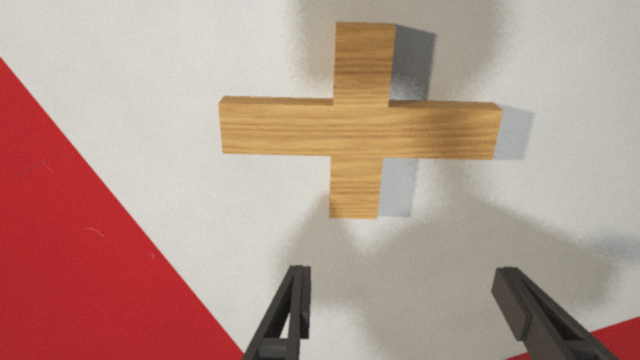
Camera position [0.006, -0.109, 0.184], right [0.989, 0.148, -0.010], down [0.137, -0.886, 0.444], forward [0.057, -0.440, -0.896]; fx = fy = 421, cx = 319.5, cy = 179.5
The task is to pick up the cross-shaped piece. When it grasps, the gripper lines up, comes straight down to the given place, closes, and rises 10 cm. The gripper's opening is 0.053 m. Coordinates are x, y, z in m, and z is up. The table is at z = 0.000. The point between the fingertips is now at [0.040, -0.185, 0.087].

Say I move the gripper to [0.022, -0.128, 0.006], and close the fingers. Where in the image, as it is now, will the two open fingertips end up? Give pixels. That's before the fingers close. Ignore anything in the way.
[292, 28] and [425, 28]

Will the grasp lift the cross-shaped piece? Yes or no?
Yes
